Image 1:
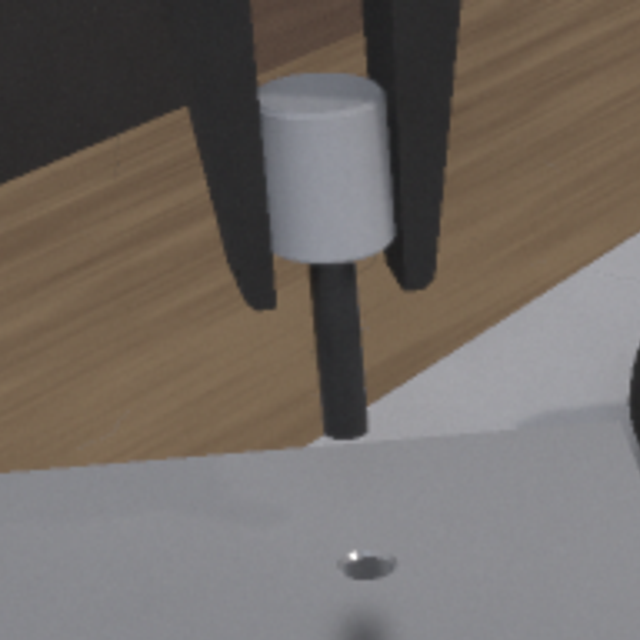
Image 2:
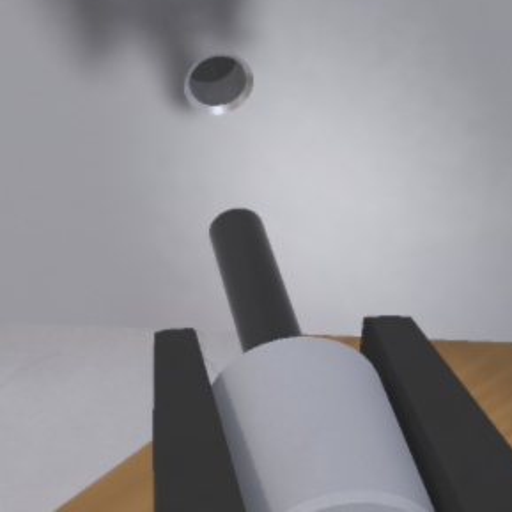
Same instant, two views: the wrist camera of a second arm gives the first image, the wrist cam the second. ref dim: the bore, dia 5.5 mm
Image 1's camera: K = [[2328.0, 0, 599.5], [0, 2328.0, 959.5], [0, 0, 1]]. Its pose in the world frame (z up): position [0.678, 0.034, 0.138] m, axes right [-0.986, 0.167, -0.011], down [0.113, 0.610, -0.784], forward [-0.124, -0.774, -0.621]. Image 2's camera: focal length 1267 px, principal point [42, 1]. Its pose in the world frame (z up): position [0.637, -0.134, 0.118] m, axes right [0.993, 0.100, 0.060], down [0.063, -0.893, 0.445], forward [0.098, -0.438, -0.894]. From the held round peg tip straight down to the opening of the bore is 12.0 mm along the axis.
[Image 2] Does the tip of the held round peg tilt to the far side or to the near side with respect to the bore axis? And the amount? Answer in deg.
Near side, 0.4°
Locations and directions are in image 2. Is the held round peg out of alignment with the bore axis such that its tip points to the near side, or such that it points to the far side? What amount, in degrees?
Near side, 0.4°
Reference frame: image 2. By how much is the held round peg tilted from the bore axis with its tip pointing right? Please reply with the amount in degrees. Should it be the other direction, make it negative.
+0.1
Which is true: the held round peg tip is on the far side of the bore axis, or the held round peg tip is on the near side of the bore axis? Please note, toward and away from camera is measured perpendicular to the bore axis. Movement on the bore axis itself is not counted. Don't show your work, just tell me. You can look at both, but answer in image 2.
Far side
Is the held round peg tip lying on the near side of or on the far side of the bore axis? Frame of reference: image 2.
Far side
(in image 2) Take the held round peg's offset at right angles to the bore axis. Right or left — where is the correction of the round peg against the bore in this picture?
Right
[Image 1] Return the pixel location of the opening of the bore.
[367, 564]
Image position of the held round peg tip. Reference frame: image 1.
[346, 430]
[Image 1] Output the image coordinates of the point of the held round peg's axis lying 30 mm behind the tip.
[321, 151]
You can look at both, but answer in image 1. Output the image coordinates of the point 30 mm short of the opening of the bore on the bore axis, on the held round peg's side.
[345, 298]
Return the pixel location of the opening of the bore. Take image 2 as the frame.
[218, 84]
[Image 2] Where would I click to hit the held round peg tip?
[236, 230]
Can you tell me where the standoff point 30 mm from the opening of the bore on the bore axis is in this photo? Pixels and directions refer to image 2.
[293, 288]
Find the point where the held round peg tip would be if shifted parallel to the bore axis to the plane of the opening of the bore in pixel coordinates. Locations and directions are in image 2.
[212, 156]
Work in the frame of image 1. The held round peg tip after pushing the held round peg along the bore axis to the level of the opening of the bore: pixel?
[354, 530]
